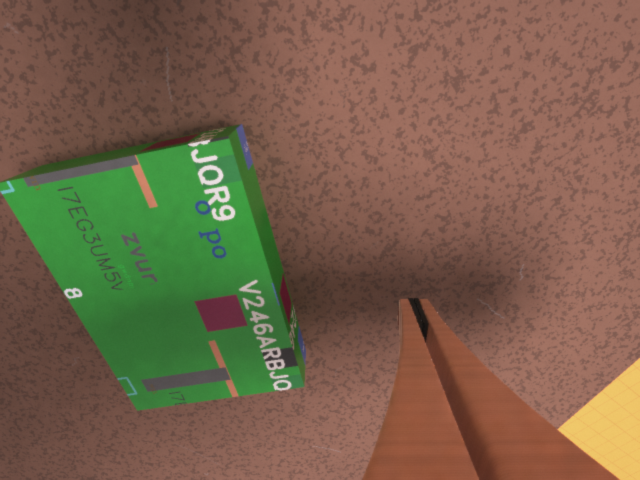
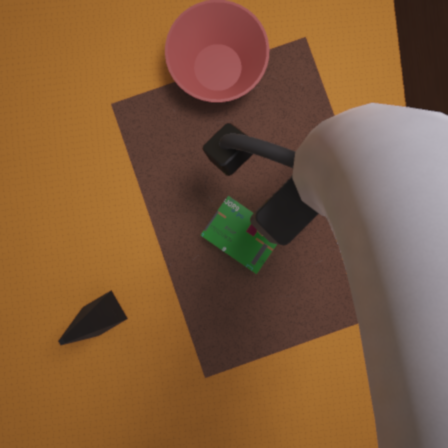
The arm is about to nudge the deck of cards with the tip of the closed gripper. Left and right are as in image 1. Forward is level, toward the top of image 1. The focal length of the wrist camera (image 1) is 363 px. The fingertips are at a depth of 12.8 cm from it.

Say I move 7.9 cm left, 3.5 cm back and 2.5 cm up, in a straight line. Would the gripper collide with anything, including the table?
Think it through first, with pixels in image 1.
Path of the gripper's tip: (411, 307) to (179, 437)
Height above the table: 1.0 cm to 3.5 cm
Nothing is in the way.
Answer: No

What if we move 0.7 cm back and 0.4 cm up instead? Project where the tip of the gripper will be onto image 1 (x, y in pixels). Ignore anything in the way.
(412, 329)

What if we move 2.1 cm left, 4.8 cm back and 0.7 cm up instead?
(347, 416)
